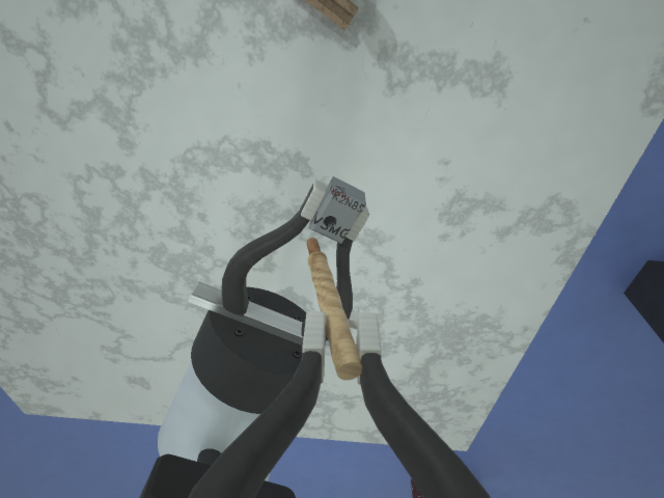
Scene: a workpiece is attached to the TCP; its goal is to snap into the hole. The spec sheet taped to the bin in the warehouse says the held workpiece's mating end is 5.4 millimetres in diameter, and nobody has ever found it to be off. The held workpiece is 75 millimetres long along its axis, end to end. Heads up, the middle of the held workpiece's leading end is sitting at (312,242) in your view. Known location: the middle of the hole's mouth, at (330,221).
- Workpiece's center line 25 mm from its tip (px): (321,273)
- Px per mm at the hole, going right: 2.1
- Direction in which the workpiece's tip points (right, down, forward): [-0.19, -0.52, 0.83]
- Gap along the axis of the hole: 10 mm
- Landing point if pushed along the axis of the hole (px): (313,232)
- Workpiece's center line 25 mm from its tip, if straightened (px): (307,274)
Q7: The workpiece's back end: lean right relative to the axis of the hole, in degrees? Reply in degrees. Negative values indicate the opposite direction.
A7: 12
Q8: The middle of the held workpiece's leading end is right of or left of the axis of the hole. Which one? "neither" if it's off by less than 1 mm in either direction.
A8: Left
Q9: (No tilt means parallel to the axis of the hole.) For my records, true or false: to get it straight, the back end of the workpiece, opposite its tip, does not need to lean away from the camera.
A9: False
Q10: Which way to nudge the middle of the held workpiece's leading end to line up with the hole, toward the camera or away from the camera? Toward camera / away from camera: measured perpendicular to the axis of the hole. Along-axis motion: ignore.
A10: Toward
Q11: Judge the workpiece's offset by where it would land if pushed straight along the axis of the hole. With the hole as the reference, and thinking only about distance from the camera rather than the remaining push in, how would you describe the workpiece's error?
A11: Further from the camera than the target
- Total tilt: 13 degrees
